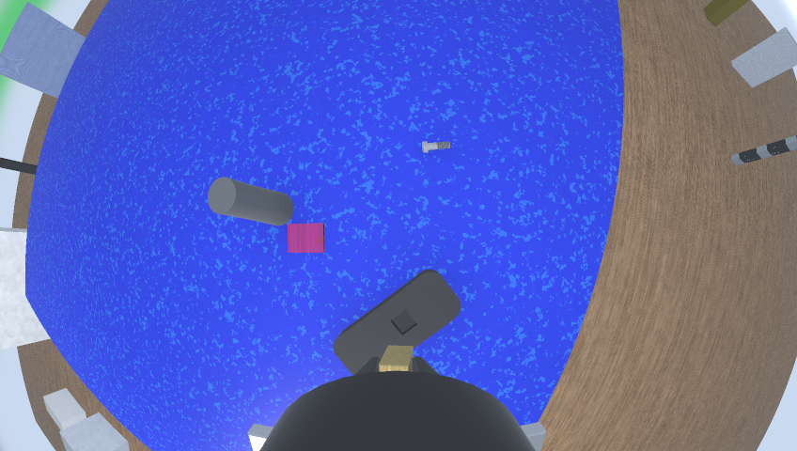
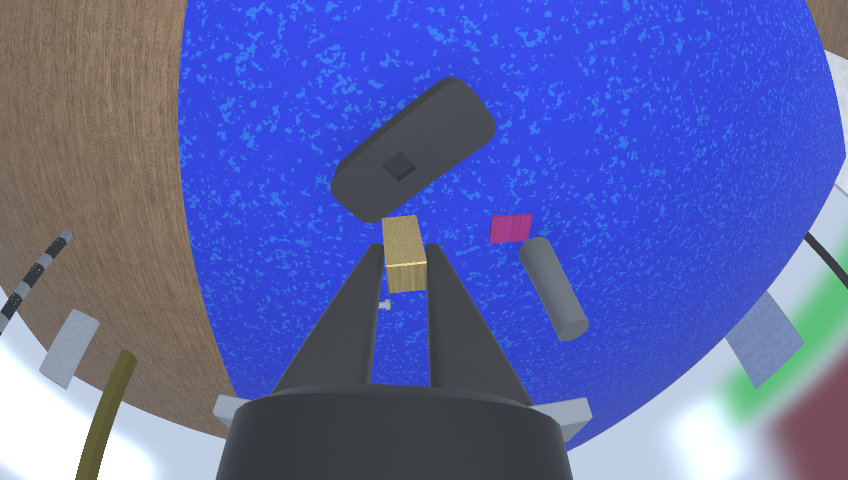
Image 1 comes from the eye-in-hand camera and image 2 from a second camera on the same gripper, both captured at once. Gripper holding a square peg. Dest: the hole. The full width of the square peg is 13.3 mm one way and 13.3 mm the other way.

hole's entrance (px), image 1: [403, 322]
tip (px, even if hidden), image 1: [400, 356]
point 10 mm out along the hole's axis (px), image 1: [403, 326]
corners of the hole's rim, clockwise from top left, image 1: [390, 321], [405, 309], [417, 324], [402, 335]
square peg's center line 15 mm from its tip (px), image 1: [397, 367]
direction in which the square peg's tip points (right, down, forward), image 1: [0.12, 0.07, 0.99]
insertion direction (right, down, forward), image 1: [0.05, 0.05, 1.00]
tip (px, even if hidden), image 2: [399, 229]
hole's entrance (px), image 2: [399, 166]
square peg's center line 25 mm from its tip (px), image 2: [406, 273]
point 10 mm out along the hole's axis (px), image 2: [399, 174]
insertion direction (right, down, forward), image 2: [-0.08, -0.61, 0.79]
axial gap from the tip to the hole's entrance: 63.2 mm
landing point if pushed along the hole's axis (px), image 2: [398, 164]
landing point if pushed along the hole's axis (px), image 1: [404, 324]
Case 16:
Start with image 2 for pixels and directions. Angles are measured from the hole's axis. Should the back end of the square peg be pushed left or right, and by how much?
Left, 4°
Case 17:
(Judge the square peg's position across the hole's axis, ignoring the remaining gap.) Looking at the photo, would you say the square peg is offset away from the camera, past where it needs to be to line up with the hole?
No
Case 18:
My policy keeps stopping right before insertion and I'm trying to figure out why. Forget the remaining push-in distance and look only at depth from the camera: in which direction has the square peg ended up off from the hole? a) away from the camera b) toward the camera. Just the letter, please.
b
